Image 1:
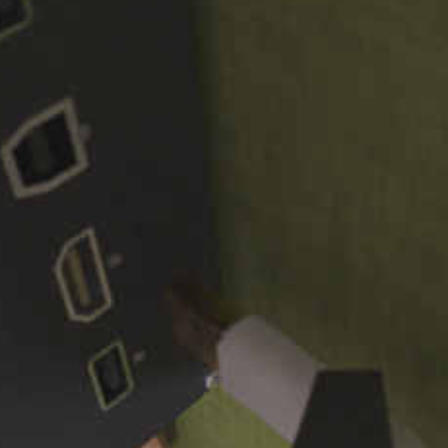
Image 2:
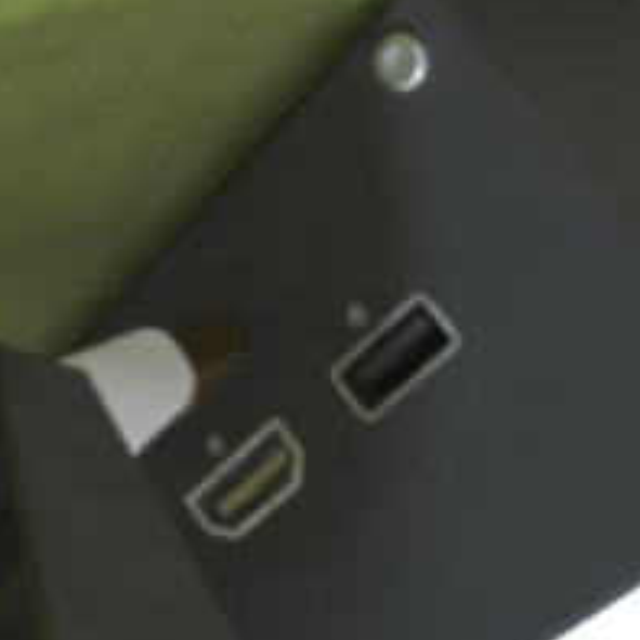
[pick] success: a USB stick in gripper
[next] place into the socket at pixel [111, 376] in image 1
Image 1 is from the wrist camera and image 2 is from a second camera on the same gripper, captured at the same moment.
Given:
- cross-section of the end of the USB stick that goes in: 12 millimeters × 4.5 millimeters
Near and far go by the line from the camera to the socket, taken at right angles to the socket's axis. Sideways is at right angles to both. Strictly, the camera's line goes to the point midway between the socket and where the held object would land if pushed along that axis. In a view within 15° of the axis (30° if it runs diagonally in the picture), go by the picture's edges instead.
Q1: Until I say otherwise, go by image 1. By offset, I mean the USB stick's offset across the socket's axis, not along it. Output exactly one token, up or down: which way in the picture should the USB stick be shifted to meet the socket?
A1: down

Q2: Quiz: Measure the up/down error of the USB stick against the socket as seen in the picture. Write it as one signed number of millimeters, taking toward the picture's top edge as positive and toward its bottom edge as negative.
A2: +14.6 mm

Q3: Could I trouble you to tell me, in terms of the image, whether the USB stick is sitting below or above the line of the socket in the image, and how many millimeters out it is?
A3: Above, 14.6 mm

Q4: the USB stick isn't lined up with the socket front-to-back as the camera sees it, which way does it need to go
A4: back, away from the camera

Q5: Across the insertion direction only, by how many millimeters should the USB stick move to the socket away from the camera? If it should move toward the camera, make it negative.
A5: +7.9 mm

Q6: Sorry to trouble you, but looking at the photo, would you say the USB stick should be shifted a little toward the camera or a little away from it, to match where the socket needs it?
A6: away
